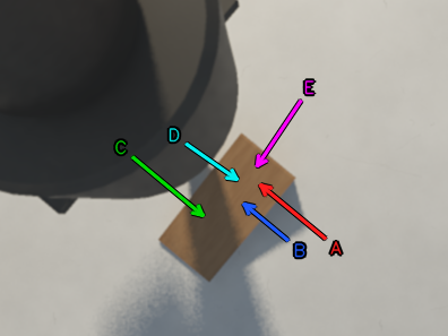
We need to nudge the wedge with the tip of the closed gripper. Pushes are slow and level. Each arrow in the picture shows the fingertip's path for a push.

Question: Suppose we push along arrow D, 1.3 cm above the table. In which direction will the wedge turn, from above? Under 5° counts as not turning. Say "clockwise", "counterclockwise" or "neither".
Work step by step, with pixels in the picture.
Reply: The push goes from (186, 144) to (236, 179).
In the picture, it goes mostly right.
The center of mass is at (236, 196).
The push's line passes above the center of mass.
Pushing right, above the center of mass, turns it clockwise.
Answer: clockwise
